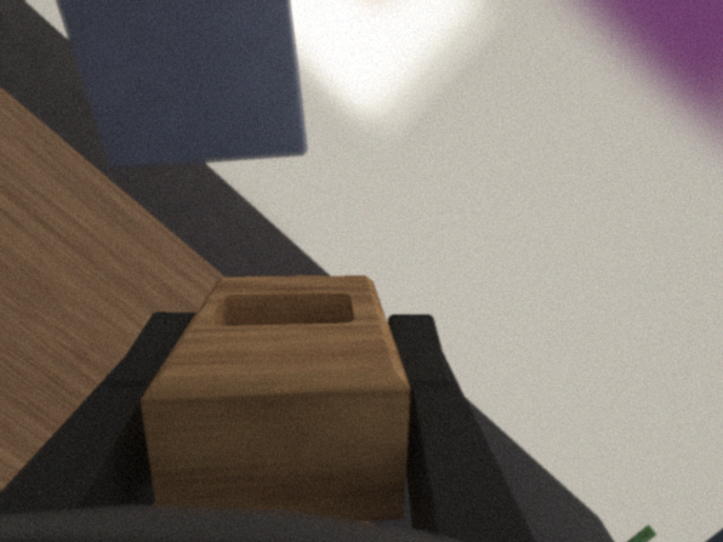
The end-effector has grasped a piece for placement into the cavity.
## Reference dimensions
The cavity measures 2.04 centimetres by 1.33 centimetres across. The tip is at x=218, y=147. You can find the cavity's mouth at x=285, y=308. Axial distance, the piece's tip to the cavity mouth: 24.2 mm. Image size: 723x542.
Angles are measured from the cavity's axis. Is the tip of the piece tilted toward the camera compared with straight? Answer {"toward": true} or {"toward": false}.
{"toward": false}
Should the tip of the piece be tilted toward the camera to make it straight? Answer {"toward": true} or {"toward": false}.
{"toward": true}
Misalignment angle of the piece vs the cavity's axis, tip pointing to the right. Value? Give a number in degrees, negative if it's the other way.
+6.1
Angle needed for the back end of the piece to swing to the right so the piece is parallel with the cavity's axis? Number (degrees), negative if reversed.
+6.1
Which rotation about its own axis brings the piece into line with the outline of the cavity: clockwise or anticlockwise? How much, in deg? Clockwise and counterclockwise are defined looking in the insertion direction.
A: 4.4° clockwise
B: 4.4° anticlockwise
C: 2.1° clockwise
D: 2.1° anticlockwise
C
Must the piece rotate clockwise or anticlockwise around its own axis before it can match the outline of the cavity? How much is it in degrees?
2.1° clockwise
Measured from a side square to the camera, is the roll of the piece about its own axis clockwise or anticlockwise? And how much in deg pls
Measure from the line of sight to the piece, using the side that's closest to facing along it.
9.6° clockwise
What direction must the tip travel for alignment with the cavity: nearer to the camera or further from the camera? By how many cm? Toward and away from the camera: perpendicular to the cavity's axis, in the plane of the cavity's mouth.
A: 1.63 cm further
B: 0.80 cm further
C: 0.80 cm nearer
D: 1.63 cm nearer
A
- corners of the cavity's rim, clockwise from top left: x=223, y=295, x=350, y=293, x=355, y=323, x=205, y=326
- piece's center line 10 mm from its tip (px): x=196, y=39
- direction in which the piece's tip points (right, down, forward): [0.02, 0.85, 0.53]
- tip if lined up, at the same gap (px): x=278, y=141
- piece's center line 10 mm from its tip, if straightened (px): x=209, y=40
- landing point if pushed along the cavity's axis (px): x=234, y=359
